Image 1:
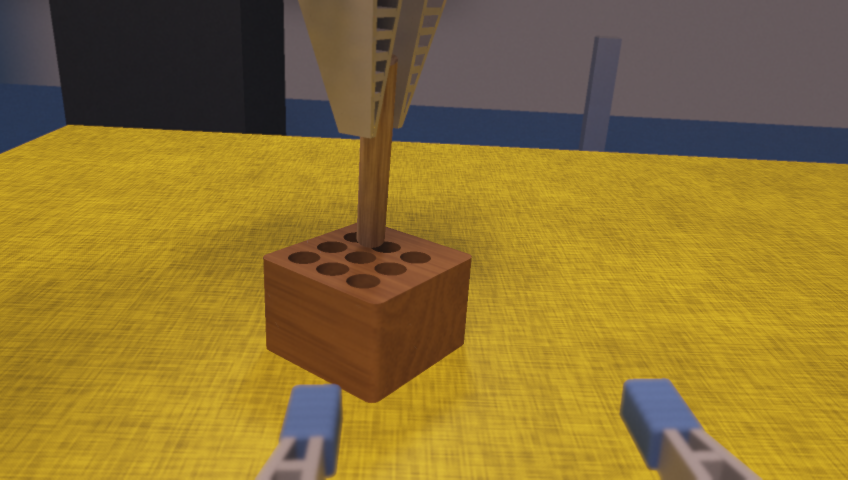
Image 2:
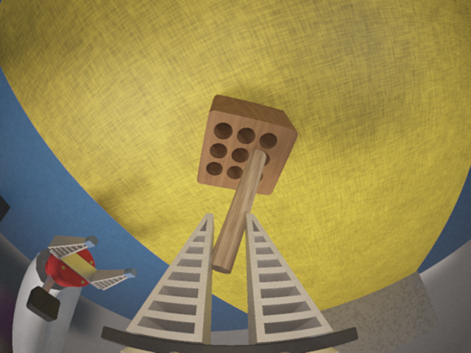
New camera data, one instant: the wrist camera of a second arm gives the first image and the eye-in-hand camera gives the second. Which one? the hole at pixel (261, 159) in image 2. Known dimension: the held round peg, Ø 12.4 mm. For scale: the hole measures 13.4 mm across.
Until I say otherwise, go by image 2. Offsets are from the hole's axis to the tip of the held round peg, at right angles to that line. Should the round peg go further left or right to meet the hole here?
right
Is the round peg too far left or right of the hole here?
left
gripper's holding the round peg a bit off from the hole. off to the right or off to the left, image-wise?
to the left
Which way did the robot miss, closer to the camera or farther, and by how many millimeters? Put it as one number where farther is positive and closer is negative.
-6.6 mm
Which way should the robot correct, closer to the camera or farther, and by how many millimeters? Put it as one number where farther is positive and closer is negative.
+6.6 mm
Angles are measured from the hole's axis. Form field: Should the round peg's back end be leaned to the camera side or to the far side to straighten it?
The back end should be leaned 6° to the camera side.
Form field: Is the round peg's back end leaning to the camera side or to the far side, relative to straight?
The back end leans 6° to the far side.
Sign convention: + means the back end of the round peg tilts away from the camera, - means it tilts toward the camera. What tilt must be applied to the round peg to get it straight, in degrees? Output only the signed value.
-6
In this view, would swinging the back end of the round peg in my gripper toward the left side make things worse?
Yes
